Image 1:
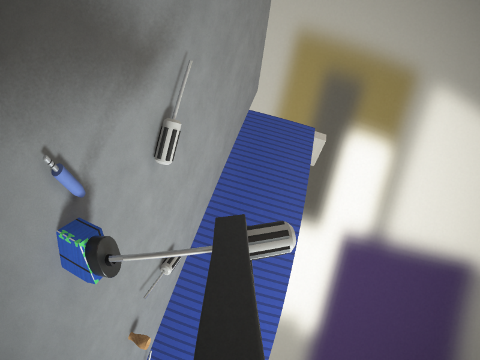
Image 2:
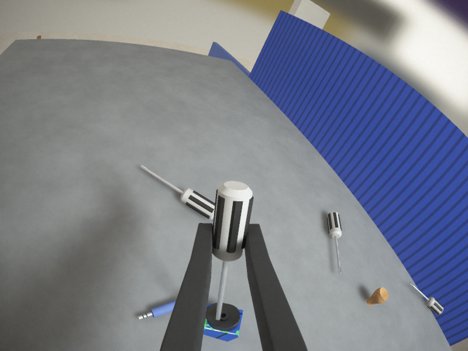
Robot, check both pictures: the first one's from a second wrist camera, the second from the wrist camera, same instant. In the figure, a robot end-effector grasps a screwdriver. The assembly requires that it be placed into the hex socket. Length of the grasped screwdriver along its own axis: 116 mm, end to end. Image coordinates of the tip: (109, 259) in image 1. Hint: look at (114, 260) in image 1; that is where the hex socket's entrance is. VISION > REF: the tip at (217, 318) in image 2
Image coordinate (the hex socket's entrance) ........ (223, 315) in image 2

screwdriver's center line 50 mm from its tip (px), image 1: (186, 252)
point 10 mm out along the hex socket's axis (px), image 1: (125, 261)
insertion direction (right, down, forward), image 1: [-0.98, 0.08, 0.20]
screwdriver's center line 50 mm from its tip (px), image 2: (223, 274)
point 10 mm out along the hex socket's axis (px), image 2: (223, 311)
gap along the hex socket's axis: 0.7 mm
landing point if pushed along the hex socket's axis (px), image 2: (217, 318)
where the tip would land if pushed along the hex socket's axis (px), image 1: (108, 258)
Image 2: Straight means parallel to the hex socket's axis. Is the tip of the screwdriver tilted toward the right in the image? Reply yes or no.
no
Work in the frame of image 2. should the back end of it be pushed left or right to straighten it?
left
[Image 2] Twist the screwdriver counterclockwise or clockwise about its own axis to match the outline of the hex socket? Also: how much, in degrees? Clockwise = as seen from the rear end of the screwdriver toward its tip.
Hard to tell from this view: probably between 44.0 degrees clockwise and 3.0 degrees counterclockwise. A closer look or another angle would help.
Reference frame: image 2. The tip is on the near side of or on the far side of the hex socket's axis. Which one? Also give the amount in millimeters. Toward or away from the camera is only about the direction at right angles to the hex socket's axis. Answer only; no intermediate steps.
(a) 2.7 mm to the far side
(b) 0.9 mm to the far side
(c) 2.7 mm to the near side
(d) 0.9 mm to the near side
c
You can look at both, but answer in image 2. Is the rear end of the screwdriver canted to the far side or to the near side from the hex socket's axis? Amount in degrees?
far side, 17.7 degrees
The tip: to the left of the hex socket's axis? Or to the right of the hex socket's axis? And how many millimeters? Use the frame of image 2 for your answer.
left, 4.8 mm
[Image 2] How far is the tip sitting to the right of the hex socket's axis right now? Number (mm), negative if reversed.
-4.8
